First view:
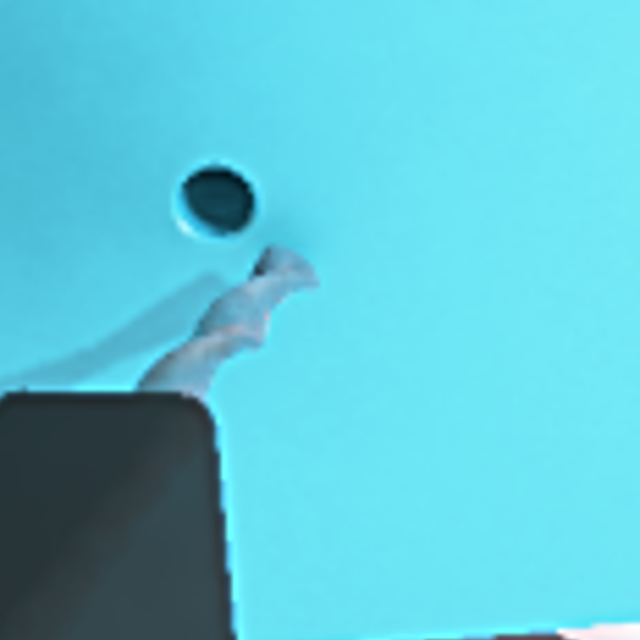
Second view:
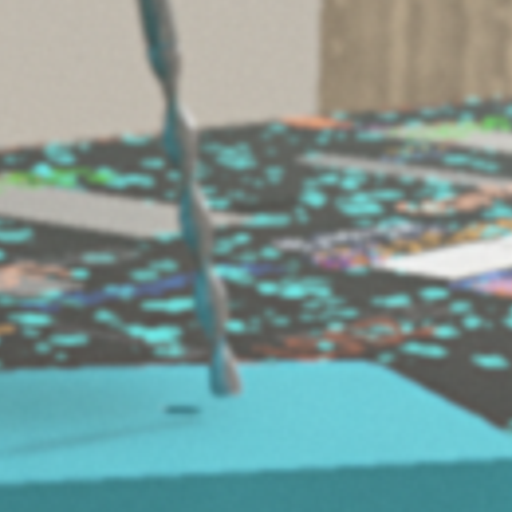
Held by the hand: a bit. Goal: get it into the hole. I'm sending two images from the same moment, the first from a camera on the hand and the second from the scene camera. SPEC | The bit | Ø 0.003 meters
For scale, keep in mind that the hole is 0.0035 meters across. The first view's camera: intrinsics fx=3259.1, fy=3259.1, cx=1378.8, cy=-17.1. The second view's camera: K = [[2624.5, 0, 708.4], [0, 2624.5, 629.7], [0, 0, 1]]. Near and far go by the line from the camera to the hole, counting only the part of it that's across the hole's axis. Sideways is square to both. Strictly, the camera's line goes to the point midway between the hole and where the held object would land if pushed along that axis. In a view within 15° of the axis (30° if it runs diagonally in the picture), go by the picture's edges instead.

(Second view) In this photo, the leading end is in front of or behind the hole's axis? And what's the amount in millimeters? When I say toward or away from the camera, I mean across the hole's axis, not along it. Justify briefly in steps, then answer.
The second view: leading end at x=227, y=394, hole at x=180, y=409
The first view: leading end at x=293, y=266, hole at x=214, y=203
Let g be the gap along the axis, d the offset away from the second view's camera, and s the offset to the right in the second view
s ≈ 4.2 mm
In the second view it looks 1.5 mm out along the axis: 0.98 g + 0.22 d = 1.5
In the first view it looks 1.5 mm out along the axis: 0.36 g - 0.93 d - 0.13 s = 1.5
Solving: g = 1.9 mm, d = -1.5 mm
Answer: 1.5 mm in front
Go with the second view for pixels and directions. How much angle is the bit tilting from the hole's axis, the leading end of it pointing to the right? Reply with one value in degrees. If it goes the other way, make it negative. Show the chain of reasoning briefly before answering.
Leading end at x=227, y=394
30 mm back along its center line: x=166, y=68
If it were straight, that would be at x=233, y=63
The difference has a component of 66.8 px to the left
At about 11.54 px/mm, that's 66.8 / 11.54 = 5.8 mm
Its back end leans asin(5.8 / 30) = 11° that way, so its leading end points to the right
Answer: 11
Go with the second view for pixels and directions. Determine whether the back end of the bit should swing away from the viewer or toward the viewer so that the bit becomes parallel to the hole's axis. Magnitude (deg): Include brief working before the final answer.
If it were straight, the bit would be seen about 78° from end-on
It's seen about 75° from end-on
Its back end leans 78 - 75 = 3° toward the viewer, so its leading end points away from the viewer
Answer: 3 degrees away
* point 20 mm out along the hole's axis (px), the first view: x=145, y=364
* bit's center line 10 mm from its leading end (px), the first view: x=218, y=345
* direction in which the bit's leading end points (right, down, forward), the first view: [0.01, -0.27, 0.96]
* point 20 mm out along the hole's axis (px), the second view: x=183, y=192
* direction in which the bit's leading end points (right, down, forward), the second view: [0.11, 0.92, 0.37]
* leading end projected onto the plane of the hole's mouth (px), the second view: x=226, y=414
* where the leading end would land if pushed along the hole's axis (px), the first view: x=297, y=253
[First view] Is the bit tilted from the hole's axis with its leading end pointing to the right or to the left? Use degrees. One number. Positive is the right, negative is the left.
11
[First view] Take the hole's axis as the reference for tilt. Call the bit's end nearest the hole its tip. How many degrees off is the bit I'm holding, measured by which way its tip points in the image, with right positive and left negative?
11°
